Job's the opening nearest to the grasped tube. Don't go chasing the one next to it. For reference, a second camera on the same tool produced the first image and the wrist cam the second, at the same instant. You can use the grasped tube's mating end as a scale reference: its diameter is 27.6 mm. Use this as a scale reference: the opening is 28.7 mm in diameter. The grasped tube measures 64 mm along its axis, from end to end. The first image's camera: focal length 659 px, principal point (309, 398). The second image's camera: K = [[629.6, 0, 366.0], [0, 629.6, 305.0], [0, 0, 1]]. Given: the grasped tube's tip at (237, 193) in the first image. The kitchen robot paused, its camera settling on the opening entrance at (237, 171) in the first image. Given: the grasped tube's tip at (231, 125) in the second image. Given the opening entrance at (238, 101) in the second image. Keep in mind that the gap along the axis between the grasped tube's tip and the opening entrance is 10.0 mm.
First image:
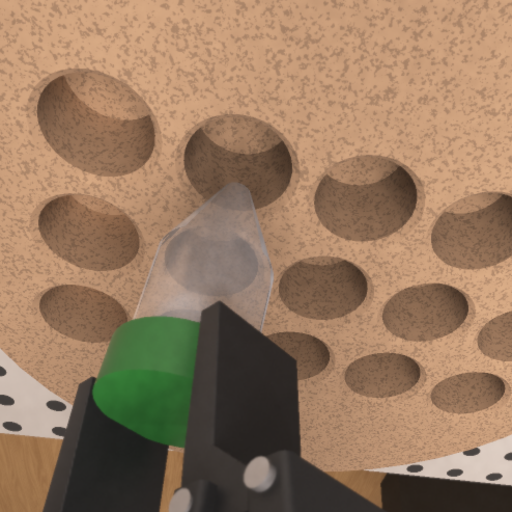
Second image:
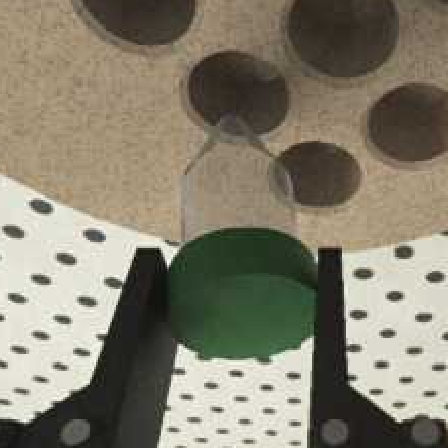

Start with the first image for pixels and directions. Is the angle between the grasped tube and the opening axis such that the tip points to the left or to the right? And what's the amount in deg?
right, 8°
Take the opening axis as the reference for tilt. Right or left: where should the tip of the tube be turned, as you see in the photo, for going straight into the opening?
left
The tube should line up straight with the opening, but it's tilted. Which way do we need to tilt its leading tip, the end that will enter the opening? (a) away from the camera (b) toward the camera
a
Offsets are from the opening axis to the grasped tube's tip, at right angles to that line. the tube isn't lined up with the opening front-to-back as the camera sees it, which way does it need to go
back, away from the camera
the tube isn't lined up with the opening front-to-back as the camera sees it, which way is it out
forward, toward the camera
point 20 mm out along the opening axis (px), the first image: (232, 222)
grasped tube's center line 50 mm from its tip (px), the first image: (190, 356)
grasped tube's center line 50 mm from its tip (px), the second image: (243, 269)
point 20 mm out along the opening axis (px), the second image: (230, 149)
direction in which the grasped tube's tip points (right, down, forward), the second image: [-0.18, -0.82, 0.55]
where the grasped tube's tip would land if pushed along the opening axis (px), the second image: (235, 102)
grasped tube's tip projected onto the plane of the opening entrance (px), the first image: (239, 168)
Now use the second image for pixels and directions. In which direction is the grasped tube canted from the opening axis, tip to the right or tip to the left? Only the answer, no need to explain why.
left
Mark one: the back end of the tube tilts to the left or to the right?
right
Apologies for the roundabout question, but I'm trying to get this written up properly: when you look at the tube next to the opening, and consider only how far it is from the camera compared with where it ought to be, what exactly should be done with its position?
Move it closer to the camera
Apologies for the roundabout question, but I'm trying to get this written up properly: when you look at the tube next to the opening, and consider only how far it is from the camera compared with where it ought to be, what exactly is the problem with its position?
It's too far from the camera
